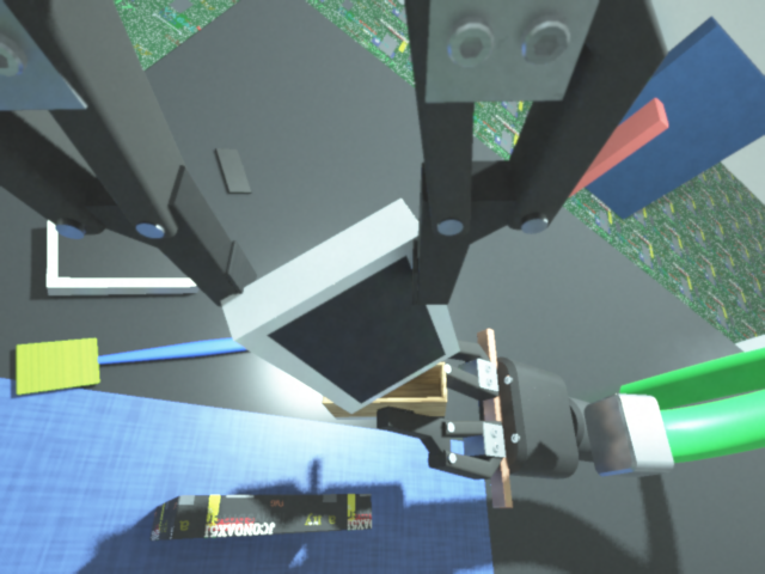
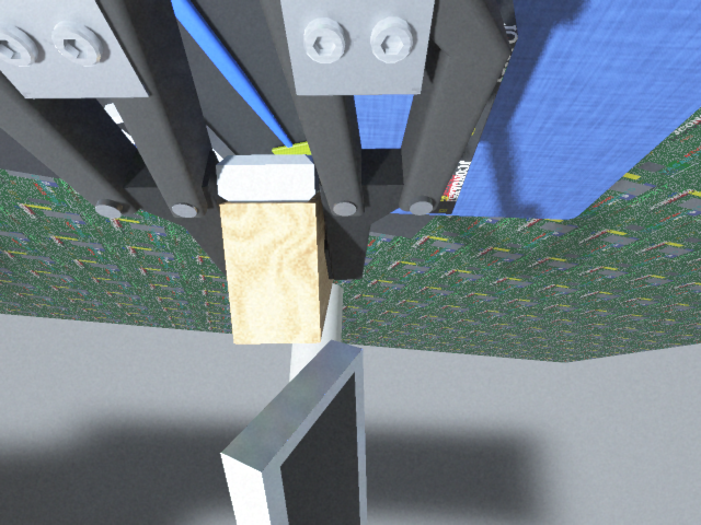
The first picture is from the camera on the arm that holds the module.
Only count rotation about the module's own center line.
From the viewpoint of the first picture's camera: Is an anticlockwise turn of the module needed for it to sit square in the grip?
no

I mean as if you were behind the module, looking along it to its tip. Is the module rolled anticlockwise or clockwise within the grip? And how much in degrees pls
27° anticlockwise
